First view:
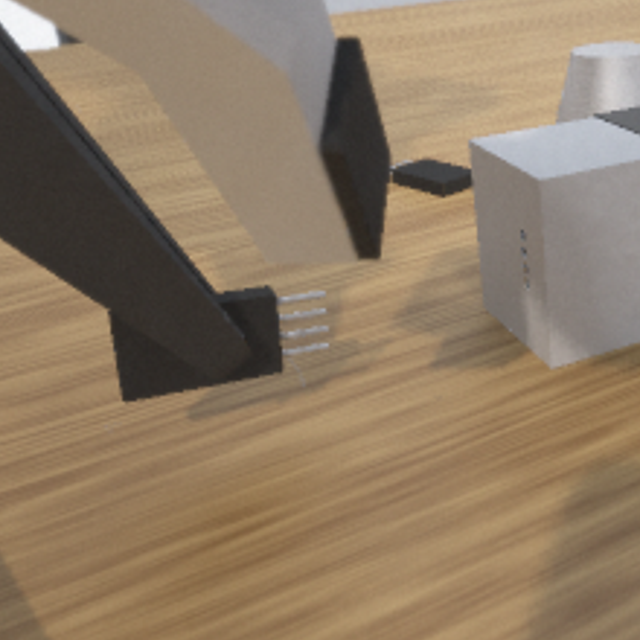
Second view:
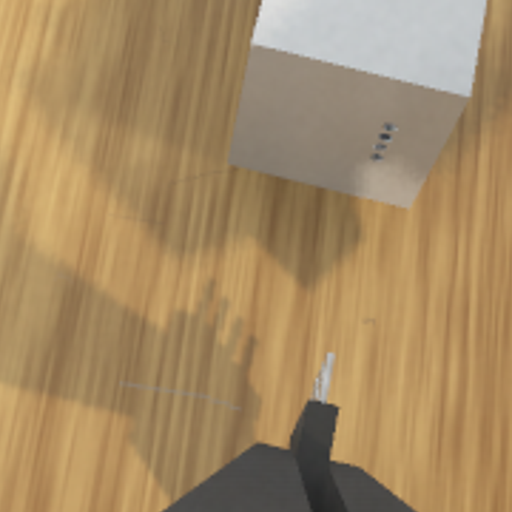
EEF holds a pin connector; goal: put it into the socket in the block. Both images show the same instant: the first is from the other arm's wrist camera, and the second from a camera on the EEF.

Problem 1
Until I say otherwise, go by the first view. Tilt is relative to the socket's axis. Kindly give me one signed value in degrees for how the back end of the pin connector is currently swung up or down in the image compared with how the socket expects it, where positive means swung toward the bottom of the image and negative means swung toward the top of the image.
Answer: -4°
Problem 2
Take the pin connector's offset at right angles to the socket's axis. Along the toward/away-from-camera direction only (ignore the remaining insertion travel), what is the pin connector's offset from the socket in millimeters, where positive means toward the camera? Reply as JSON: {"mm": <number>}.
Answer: {"mm": -2.1}
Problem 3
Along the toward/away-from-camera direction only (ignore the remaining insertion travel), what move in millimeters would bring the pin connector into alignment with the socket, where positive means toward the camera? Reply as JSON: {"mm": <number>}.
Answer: {"mm": 2.1}
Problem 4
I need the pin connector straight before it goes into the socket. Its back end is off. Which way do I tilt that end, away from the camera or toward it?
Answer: Away from the camera.
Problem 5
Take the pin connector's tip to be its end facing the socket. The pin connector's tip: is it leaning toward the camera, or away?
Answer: away
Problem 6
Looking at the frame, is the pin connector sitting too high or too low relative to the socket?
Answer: Too low
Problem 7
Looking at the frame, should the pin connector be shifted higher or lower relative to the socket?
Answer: Higher
